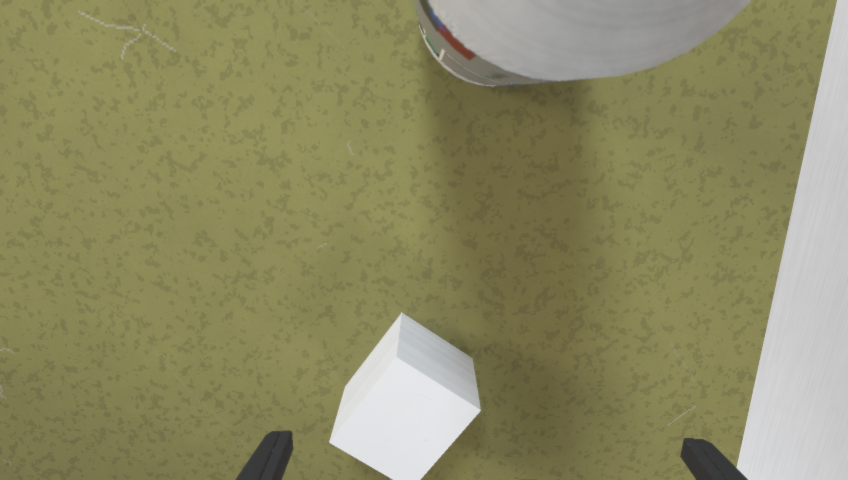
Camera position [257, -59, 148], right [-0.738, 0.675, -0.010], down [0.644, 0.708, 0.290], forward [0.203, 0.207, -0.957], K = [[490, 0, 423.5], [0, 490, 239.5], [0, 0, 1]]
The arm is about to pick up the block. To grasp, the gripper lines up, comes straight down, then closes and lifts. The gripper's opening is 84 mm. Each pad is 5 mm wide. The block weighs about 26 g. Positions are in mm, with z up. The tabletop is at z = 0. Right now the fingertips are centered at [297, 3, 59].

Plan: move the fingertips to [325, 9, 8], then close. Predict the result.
It's held firmly, and lifts cleanly.

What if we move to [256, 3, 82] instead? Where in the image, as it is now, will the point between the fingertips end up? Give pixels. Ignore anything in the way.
[706, 396]

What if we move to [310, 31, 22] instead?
[500, 437]
